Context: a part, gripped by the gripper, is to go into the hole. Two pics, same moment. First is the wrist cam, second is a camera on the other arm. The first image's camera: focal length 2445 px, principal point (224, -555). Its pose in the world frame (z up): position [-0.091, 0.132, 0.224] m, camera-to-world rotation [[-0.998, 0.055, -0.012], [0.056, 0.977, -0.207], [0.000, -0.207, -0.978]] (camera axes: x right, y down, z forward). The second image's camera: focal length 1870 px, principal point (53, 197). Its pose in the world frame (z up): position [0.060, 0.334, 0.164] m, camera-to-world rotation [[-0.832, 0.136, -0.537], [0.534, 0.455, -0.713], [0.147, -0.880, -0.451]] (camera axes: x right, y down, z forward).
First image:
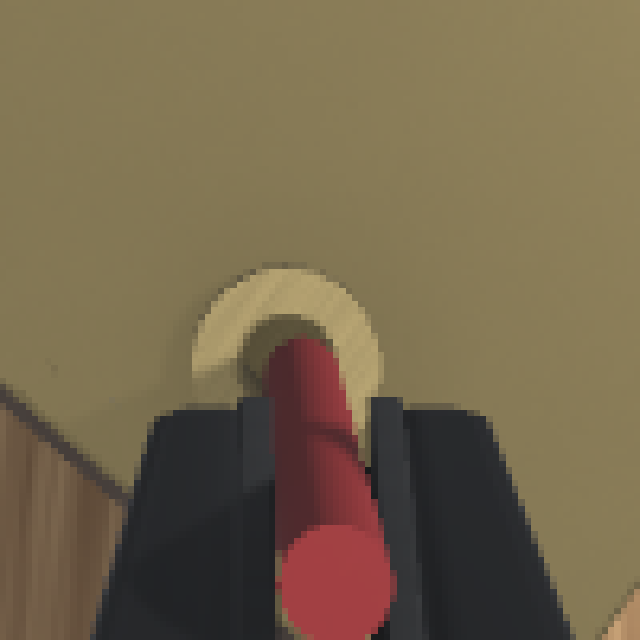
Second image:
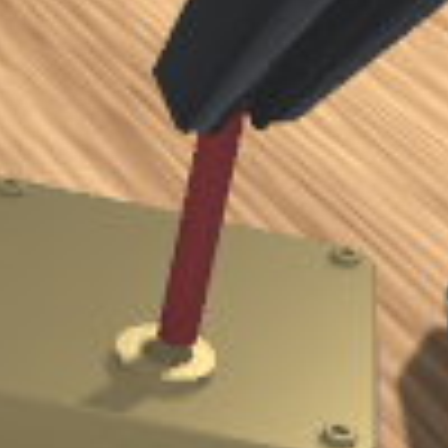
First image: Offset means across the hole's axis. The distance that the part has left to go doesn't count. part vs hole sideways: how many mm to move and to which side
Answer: 1.1 mm, left

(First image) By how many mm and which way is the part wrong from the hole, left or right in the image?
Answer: 1.1 mm right

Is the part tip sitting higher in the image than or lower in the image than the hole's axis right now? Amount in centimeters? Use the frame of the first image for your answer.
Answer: lower, 0.04 cm

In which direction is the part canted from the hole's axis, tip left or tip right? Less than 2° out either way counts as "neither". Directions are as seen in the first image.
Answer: neither

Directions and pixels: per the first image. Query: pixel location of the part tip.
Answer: (302, 377)

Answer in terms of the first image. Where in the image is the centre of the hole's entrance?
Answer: (286, 367)

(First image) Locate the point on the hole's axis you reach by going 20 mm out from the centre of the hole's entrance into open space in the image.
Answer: (293, 414)

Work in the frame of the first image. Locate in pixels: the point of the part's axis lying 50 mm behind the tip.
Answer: (327, 531)

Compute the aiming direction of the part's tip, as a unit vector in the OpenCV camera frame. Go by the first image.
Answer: [0.00, 0.20, 0.98]

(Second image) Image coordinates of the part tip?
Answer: (177, 337)

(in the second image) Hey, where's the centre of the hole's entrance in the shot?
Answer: (166, 351)

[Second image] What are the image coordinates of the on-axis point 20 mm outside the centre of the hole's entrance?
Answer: (191, 228)

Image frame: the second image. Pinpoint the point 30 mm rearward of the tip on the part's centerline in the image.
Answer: (216, 149)

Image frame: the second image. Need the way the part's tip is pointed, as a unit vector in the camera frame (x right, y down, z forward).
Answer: [-0.15, 0.88, 0.46]

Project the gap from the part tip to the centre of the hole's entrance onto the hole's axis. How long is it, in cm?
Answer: 0.24 cm

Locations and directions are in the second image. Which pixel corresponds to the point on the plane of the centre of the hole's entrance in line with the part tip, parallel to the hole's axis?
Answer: (174, 351)

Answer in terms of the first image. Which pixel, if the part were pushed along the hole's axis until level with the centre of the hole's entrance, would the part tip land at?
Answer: (301, 372)

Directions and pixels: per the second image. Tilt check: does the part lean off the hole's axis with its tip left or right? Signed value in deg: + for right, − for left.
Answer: 0

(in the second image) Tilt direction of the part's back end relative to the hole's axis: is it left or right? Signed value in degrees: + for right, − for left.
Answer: 0
